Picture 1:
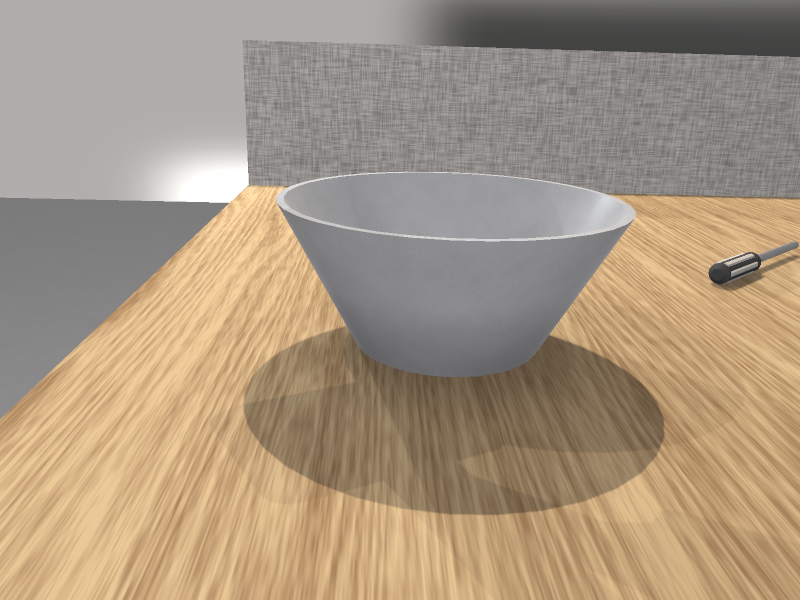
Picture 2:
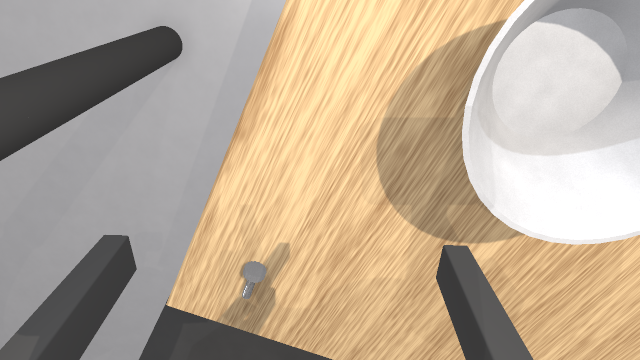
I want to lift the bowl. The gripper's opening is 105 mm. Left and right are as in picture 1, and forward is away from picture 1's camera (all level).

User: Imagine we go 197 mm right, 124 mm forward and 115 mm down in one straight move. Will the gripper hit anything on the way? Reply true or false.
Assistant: true
